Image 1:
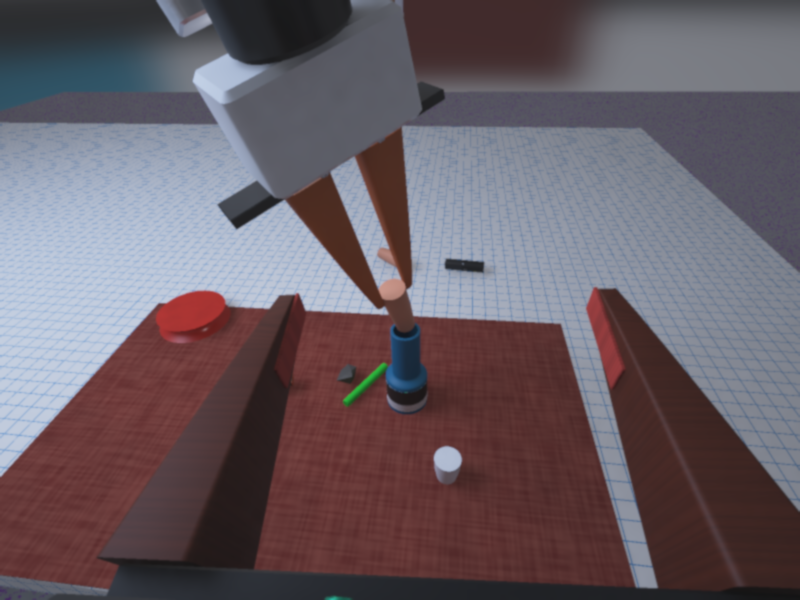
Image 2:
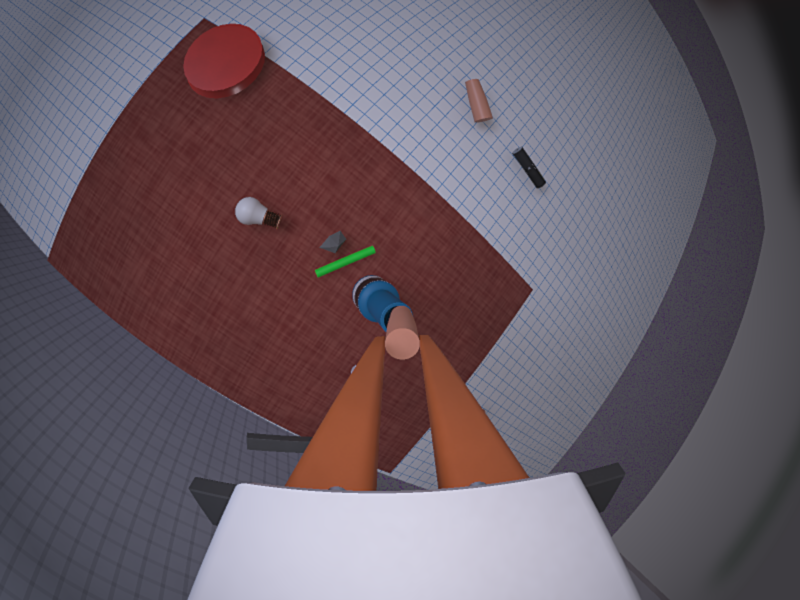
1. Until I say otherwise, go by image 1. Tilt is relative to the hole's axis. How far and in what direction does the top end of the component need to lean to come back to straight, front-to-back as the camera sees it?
13° away from the camera
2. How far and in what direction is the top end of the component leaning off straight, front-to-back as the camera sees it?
13° toward the camera
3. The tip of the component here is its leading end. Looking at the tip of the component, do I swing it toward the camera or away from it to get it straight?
Toward
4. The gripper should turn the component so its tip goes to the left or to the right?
So the tip goes to the left.
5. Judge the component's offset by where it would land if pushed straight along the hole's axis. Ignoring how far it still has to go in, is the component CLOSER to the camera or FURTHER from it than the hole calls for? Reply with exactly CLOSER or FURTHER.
FURTHER
